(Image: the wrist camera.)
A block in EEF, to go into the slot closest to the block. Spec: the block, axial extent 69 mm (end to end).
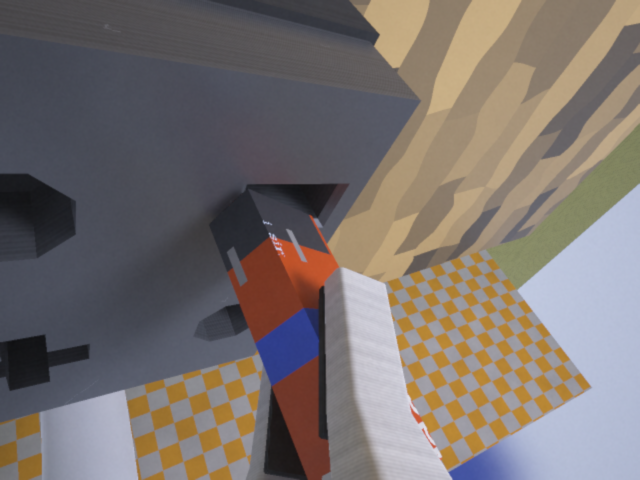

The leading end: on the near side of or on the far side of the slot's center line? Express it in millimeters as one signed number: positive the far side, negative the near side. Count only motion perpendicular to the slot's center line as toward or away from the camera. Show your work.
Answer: Leading end at [263, 217], slot at [289, 208]
Gap along the axis ≈ 0.7 mm
Pushed straight in, it lands at [262, 215]
Its miss has a component of 5.3 px to the near side
Scale that way ≈ 2.16 px/mm
Offset = 5.3 / 2.16 = 2.5 mm
Answer: -2.5
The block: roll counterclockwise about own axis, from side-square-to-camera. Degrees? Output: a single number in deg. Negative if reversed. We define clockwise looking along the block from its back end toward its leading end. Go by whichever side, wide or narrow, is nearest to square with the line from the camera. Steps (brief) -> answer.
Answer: Across its leading end, its midline runs from [247, 231] to [279, 203]
Square to the camera, that would run from [242, 227] to [284, 207]
So it's rolled about 29° counterclockwise
Answer: +29
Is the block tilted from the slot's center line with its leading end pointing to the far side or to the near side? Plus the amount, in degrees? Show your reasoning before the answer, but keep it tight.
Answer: If it were straight, the block would be seen about 55° from end-on
It's seen about 57° from end-on
Its back end leans 57 - 55 = 2° to the far side, so its leading end points to the near side
Answer: 2 deg to the near side
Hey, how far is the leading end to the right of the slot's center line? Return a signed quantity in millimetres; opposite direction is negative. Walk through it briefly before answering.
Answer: Leading end at [263, 217], slot at [289, 208]
Gap along the axis ≈ 0.7 mm
Pushed straight in, it lands at [262, 215]
Its miss has a component of 26.9 px left
Scale that way ≈ 3.75 px/mm
Offset = 26.9 / 3.75 = 7.2 mm
Answer: -7.2
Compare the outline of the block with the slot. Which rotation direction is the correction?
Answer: Counterclockwise
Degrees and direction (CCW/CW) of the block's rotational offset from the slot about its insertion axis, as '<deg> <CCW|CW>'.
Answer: 27 CW
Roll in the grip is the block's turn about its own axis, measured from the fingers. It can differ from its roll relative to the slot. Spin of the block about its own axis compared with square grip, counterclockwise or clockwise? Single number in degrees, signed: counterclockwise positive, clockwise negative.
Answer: -21
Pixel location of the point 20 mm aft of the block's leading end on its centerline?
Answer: [293, 280]
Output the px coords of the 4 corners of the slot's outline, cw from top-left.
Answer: [249, 190], [341, 188], [320, 223], [234, 229]
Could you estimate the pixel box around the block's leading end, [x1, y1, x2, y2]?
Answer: [212, 189, 306, 239]
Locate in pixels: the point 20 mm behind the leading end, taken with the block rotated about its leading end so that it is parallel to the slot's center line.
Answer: [291, 279]
